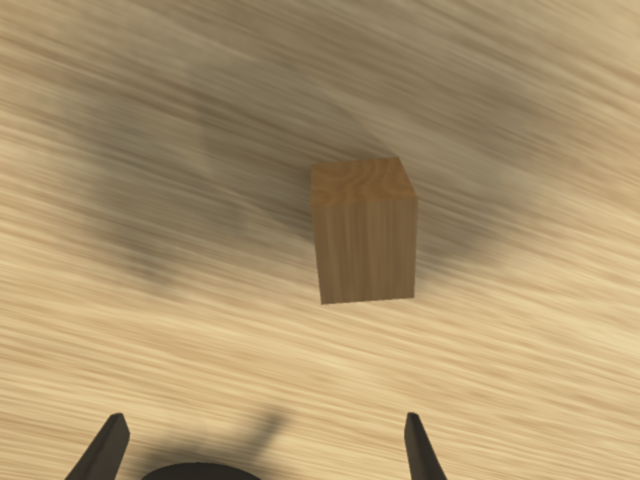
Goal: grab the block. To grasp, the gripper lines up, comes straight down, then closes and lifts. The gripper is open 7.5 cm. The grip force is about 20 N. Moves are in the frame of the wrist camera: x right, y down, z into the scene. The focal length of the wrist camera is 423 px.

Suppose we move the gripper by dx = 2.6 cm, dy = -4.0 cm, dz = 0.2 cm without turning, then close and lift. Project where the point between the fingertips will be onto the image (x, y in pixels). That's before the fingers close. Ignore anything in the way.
(363, 274)

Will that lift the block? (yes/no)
yes

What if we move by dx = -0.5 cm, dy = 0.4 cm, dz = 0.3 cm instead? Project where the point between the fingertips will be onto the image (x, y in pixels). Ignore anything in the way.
(248, 434)

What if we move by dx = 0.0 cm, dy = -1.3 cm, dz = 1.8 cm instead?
(273, 358)
